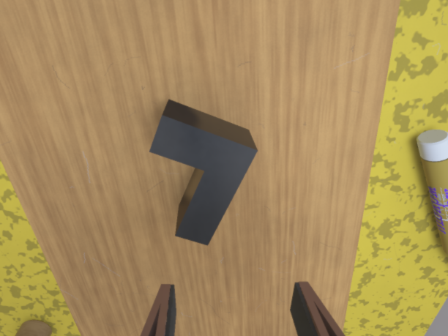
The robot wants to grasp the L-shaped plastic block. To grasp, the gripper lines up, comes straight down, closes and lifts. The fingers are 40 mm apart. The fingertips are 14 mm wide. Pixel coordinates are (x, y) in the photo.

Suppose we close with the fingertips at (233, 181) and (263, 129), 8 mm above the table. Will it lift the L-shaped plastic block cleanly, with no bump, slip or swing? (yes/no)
no
